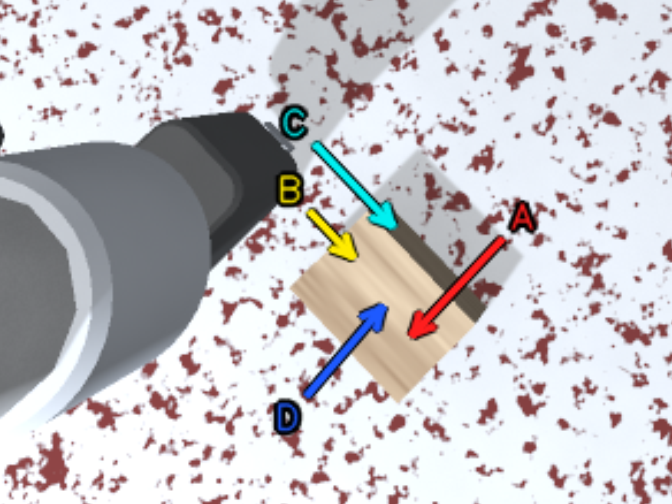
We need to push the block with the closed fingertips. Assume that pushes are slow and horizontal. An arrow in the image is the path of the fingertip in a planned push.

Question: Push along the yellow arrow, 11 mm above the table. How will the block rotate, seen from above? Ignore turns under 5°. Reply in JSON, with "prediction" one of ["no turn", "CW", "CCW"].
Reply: {"prediction": "no turn"}
